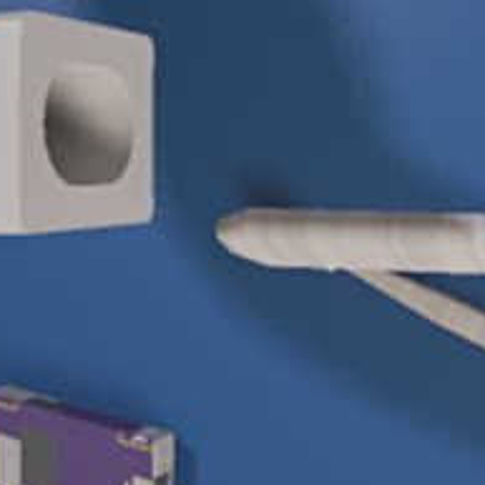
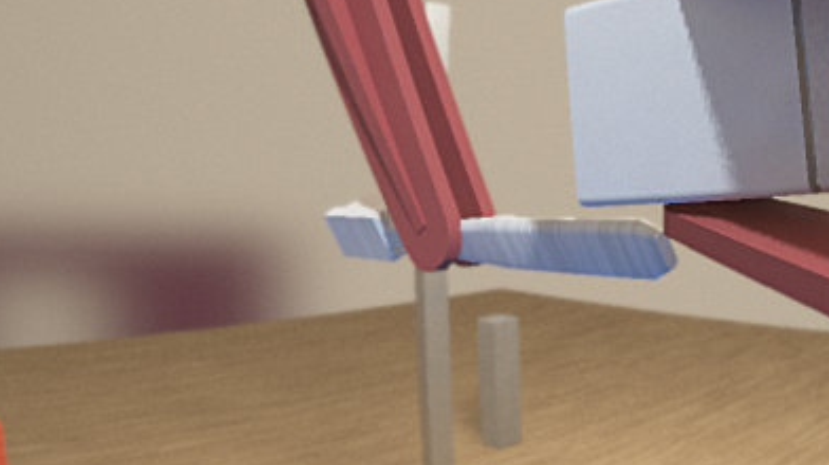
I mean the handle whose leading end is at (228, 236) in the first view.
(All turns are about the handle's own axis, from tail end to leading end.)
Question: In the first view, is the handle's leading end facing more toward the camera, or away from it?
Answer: away
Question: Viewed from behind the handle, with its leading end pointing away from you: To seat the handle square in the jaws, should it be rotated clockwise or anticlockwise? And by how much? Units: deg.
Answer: anticlockwise, 25°
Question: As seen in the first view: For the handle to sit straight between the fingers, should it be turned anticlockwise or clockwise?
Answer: anticlockwise
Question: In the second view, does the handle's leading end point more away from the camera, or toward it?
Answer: toward
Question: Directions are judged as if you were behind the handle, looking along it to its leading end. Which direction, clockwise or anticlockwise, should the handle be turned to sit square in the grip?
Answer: anticlockwise
